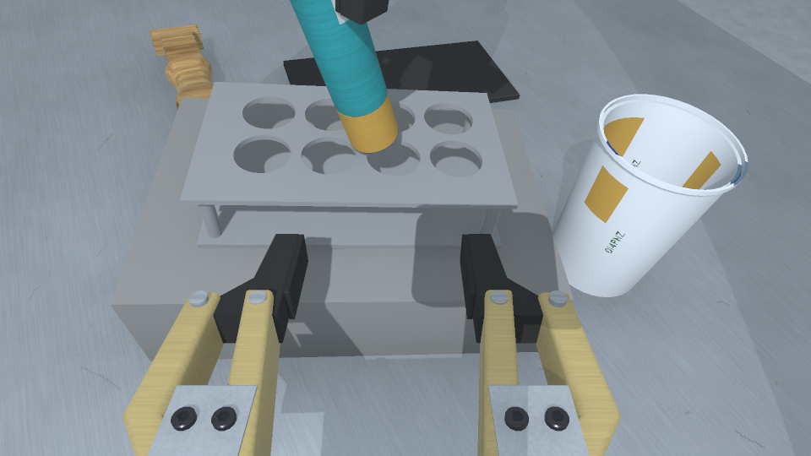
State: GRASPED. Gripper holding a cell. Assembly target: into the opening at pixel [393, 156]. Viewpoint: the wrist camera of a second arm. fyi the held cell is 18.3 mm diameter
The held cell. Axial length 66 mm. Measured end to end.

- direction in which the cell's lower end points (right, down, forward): [0.20, 0.53, 0.82]
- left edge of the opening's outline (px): (366, 154)

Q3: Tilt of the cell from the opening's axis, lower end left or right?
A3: right

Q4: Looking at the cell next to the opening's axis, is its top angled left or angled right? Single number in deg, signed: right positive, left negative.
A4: -16.8
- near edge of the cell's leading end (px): (373, 154)
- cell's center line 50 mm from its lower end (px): (329, 10)
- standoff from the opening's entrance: 4.7 mm

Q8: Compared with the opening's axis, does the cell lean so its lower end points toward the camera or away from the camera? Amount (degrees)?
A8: away, 6.4°
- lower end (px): (374, 135)

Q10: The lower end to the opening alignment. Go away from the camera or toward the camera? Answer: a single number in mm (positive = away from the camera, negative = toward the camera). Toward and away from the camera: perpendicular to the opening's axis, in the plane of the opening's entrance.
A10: -5.3
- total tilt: 18.0°
